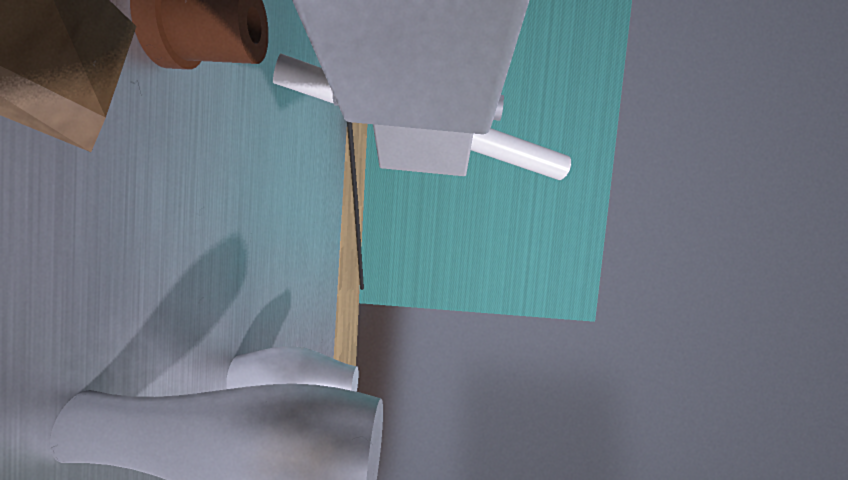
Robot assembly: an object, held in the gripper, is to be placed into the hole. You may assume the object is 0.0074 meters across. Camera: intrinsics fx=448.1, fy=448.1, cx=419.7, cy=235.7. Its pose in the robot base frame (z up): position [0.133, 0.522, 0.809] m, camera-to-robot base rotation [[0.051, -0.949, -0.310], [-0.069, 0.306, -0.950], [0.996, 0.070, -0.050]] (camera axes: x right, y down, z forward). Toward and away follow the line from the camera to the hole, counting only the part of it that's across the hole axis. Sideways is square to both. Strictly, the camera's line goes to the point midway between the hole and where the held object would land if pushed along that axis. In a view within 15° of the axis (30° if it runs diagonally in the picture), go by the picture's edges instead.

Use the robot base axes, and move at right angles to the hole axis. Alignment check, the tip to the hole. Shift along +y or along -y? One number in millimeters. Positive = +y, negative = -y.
+9.0

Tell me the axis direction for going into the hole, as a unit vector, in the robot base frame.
[0.00, 0.00, -1.00]

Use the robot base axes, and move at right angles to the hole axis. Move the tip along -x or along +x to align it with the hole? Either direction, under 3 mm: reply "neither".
+x

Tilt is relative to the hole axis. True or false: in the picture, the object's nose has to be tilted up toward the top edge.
False

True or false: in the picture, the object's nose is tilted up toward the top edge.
True

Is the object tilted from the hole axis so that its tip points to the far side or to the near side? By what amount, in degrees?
Near side, 11°

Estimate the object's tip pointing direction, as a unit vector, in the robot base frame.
[0.28, 0.20, -0.94]

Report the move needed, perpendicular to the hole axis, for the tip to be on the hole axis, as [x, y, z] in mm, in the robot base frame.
[8.6, 9.0, 0.0]

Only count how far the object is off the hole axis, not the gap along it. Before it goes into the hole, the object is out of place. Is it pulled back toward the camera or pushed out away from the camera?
Pushed out

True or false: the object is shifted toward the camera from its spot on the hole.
False

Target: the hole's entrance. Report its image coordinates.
[254, 25]

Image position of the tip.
[277, 68]

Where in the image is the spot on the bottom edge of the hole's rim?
[256, 44]

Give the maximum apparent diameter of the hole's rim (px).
38 px

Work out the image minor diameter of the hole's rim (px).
14 px

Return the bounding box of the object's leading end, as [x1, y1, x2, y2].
[273, 53, 281, 82]

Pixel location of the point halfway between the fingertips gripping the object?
[427, 133]

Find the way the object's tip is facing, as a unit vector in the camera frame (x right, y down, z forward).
[-0.94, -0.26, -0.23]

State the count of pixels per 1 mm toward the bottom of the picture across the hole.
4.9

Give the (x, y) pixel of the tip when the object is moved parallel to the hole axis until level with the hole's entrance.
[271, 68]
